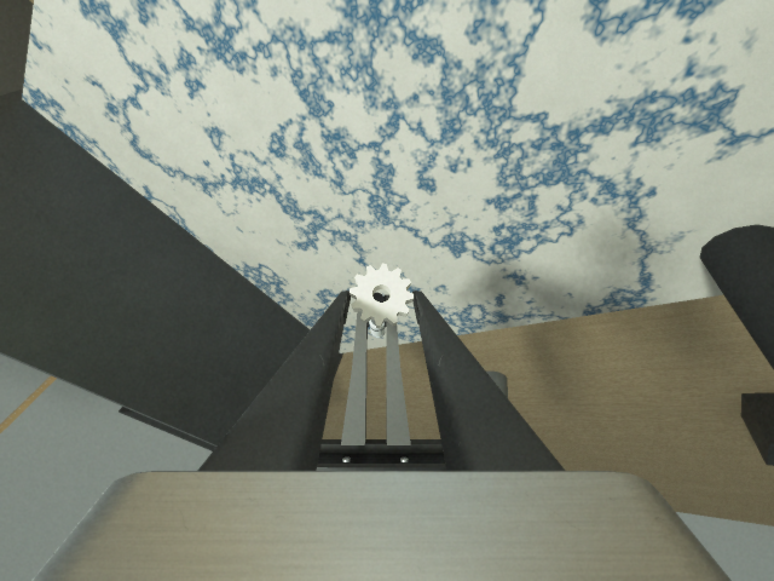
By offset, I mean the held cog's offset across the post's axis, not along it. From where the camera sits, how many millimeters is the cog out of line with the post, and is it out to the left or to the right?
3.4 mm, to the right
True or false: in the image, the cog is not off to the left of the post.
True
